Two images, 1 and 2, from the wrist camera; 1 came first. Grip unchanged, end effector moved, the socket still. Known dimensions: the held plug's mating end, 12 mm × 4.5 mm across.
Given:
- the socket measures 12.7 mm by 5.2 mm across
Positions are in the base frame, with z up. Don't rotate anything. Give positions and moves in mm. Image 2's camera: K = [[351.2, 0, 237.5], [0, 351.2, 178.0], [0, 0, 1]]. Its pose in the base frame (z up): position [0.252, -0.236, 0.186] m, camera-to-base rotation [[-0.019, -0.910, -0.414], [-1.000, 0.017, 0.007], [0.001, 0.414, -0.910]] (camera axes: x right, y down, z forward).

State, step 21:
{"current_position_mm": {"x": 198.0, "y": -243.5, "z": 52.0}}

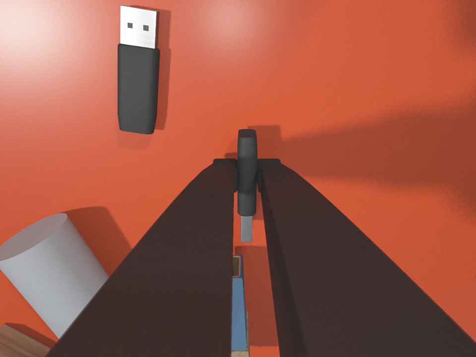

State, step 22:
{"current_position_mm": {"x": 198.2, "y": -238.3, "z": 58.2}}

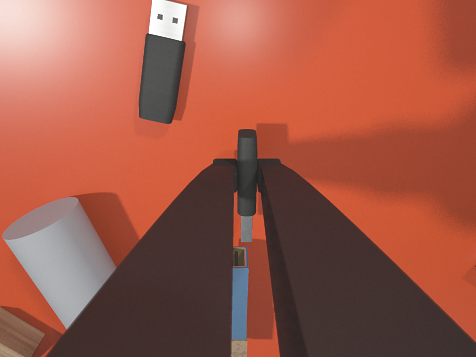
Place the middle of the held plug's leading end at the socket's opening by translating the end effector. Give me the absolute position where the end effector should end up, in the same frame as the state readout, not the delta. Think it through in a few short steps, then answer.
Now at {"x": 198.2, "y": -238.3, "z": 58.2}
Move by {"x": -13.5, "y": 3.4, "z": -3.3}
x: 198.2 - 13.5 = 184.7
y: -238.3 + 3.4 = -234.9
z: 58.2 - 3.3 = 54.9
Final answer: {"x": 184.7, "y": -234.9, "z": 54.9}
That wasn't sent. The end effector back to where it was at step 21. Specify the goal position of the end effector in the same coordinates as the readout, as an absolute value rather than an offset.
{"x": 198.0, "y": -243.5, "z": 52.0}
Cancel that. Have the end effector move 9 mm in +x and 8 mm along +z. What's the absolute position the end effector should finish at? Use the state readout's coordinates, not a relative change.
{"x": 207.2, "y": -238.3, "z": 66.2}
